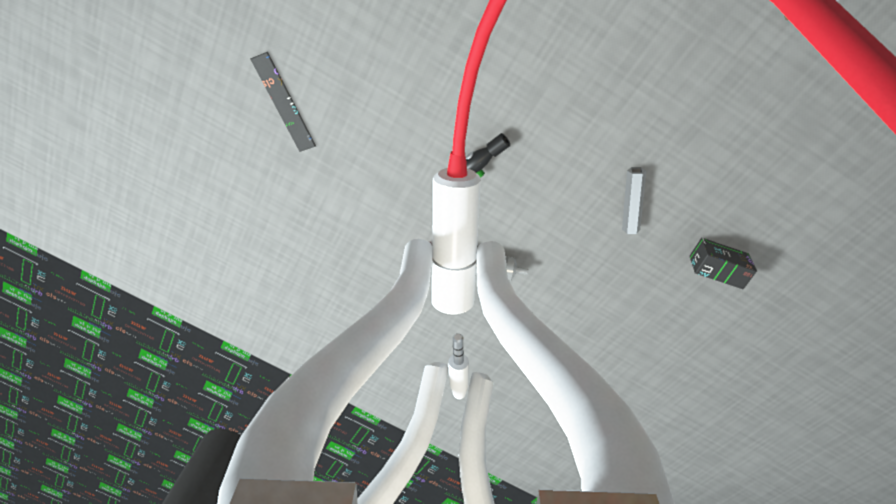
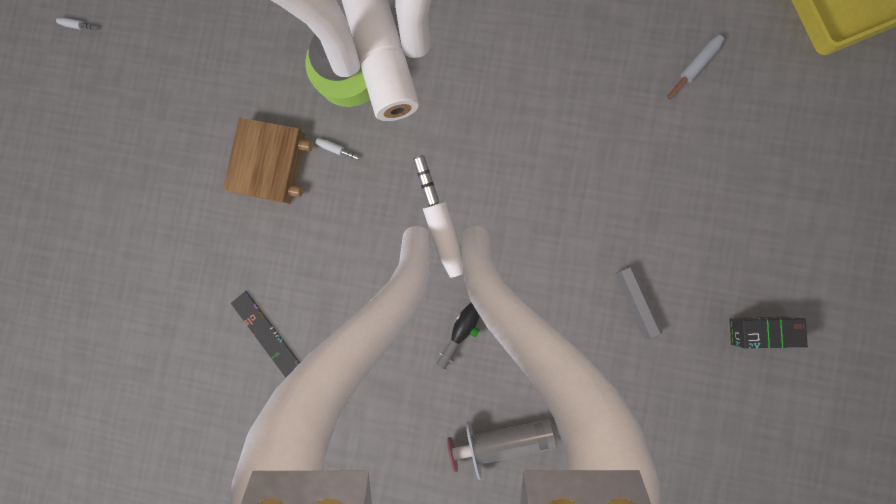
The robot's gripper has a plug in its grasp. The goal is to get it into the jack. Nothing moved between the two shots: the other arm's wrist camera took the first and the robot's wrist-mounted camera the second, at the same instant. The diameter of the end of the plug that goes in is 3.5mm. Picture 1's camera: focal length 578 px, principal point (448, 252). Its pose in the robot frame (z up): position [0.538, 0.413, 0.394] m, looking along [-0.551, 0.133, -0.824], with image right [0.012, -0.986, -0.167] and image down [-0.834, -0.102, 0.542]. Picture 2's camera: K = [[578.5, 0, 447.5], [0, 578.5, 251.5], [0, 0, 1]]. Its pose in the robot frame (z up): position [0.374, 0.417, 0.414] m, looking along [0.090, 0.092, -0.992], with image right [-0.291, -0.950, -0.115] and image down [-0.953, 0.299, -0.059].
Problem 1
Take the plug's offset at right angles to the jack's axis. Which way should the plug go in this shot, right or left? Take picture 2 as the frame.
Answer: It should go left.
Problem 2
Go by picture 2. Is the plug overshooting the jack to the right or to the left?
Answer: right
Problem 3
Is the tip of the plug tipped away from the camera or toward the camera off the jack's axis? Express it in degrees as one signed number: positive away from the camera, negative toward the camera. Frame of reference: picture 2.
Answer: -17
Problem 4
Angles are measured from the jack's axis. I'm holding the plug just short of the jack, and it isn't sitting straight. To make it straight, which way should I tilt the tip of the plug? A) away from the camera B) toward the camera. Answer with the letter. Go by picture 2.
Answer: A
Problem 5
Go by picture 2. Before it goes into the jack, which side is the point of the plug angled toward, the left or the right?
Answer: It's angled toward the left.
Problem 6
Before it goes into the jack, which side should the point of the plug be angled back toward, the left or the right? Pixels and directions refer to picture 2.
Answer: It should be angled back toward the right.
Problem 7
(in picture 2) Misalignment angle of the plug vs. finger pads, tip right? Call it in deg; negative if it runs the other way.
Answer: -18
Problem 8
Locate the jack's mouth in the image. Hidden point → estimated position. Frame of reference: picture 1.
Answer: (453, 302)
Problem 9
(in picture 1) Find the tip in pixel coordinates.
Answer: (457, 337)
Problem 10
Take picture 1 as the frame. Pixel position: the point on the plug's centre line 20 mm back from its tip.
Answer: (458, 371)
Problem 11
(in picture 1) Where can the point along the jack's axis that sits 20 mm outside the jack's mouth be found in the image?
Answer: (451, 354)
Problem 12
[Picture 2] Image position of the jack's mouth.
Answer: (397, 111)
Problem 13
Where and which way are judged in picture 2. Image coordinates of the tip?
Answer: (418, 156)
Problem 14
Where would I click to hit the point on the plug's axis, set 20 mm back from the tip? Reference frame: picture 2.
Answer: (440, 225)
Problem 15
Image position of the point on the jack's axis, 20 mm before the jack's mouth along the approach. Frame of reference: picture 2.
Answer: (417, 178)
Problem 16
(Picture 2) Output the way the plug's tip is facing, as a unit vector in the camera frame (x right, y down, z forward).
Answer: [-0.31, -0.94, -0.14]
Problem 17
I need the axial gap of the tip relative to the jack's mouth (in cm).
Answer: 1.4 cm
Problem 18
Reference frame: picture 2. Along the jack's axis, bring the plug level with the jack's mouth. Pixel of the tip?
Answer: (404, 110)
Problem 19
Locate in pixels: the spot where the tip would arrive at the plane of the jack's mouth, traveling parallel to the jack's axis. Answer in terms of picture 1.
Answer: (459, 300)
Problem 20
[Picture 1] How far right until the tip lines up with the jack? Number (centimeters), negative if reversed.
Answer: -0.2
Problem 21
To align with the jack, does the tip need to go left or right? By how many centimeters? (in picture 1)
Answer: Left, 0.2 cm
